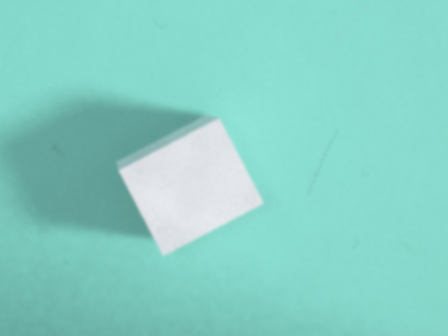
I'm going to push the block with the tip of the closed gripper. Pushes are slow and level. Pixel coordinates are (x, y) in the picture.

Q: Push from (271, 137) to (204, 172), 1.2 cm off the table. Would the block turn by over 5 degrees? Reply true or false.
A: false
